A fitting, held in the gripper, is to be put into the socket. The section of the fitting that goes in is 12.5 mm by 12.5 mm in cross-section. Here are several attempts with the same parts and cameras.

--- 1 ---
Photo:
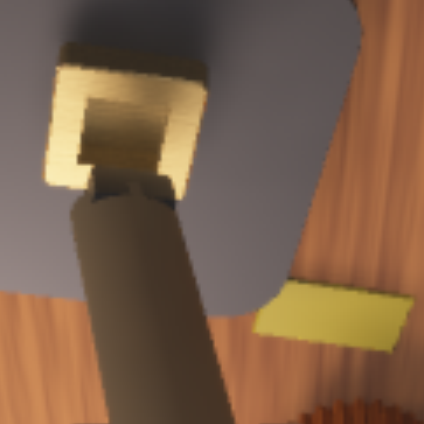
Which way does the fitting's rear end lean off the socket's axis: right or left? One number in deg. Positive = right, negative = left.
11

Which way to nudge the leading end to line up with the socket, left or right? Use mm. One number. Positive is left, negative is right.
-0.2

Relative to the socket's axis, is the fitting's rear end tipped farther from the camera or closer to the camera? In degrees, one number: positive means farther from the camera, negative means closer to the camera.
2
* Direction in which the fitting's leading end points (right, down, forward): [-0.18, -0.77, 0.61]
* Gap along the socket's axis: 6.6 mm

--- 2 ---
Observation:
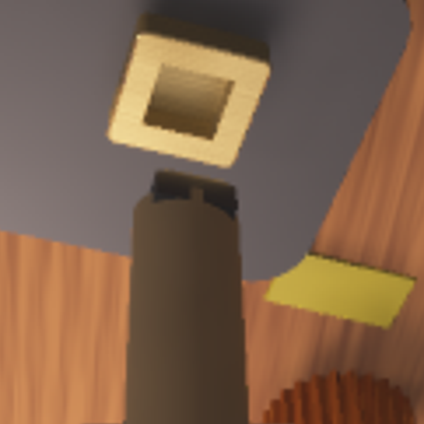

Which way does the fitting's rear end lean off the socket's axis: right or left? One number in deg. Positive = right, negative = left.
0

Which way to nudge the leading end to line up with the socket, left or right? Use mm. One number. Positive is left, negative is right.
-0.3

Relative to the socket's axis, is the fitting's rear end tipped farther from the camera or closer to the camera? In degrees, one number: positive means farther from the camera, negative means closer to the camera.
0
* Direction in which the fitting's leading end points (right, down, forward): [0.00, -0.76, 0.65]
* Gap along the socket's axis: 23.9 mm

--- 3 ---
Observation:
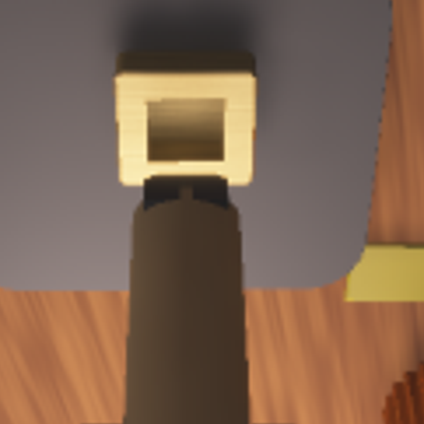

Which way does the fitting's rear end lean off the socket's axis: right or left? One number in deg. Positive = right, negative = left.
0

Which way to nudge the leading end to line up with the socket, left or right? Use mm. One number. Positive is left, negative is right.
0.0

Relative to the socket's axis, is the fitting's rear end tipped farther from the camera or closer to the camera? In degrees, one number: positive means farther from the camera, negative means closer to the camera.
0
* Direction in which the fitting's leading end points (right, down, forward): [0.00, -0.76, 0.65]
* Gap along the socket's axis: 17.9 mm

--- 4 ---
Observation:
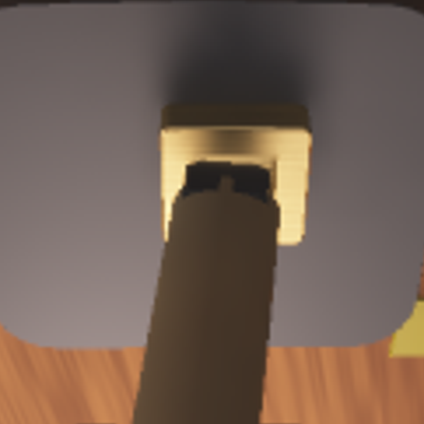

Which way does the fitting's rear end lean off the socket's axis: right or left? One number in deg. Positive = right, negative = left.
-7

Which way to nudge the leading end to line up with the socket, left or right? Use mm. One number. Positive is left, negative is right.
-0.7

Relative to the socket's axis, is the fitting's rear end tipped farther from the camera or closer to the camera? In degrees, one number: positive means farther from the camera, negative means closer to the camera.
3
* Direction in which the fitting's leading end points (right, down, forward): [0.12, -0.79, 0.60]
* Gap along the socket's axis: 3.0 mm

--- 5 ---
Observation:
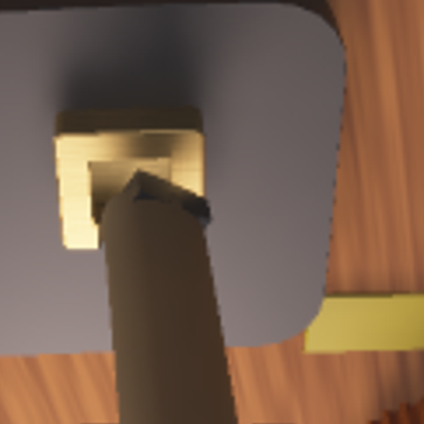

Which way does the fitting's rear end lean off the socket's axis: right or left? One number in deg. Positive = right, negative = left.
3

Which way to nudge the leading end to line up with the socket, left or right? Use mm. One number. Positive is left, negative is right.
3.0

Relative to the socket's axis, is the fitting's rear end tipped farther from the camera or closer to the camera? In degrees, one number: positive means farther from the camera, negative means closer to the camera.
0
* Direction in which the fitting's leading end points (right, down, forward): [-0.10, -0.75, 0.66]
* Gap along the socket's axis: 3.1 mm

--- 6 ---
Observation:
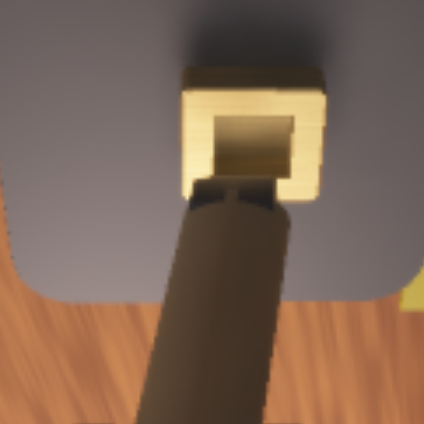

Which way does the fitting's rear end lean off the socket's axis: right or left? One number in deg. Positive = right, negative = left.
-9

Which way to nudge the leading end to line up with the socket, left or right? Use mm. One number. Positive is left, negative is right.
-2.4

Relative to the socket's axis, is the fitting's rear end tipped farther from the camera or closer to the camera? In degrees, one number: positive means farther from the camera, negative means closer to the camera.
-3
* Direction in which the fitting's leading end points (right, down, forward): [0.15, -0.75, 0.65]
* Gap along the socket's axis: 12.4 mm

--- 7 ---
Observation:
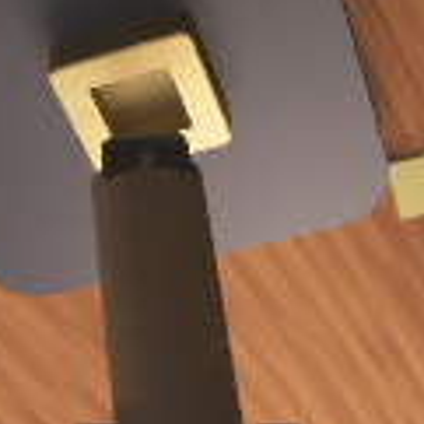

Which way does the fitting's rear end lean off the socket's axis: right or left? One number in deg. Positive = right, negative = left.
5

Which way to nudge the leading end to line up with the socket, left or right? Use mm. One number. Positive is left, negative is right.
0.1

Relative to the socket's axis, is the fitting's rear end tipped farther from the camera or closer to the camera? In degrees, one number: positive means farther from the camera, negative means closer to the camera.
7
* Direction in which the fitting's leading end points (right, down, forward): [-0.11, -0.87, 0.48]
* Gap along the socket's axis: 10.2 mm

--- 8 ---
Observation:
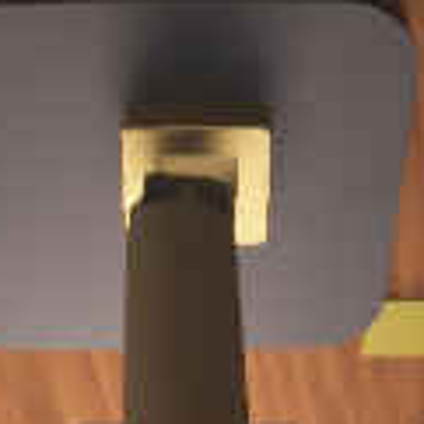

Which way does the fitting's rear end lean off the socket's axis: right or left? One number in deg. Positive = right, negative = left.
1

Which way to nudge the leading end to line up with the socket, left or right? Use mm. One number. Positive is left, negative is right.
-2.4

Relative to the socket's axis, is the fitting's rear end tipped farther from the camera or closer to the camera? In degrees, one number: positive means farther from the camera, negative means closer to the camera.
0
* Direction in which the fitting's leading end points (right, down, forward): [-0.01, -0.76, 0.66]
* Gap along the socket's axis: 1.2 mm
